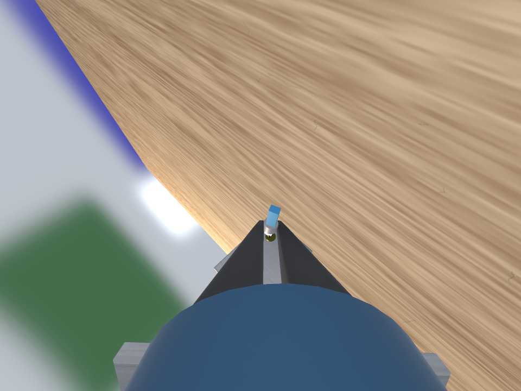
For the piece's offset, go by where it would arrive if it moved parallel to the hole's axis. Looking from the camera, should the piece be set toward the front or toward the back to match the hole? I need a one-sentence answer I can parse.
It should be set toward the back.

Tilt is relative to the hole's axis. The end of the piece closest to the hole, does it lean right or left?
It leans left.

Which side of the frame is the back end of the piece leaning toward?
Right

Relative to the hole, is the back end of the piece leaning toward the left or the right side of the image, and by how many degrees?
Toward the right side, 2 degrees

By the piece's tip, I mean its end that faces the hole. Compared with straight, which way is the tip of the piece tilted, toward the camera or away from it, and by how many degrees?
Away from the camera, 5°

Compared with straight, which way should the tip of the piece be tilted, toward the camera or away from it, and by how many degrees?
Toward the camera, 5°

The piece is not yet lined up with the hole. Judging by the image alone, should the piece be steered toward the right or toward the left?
Toward the right

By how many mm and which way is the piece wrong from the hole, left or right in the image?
2.1 mm left

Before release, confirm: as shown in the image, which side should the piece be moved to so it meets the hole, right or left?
Right
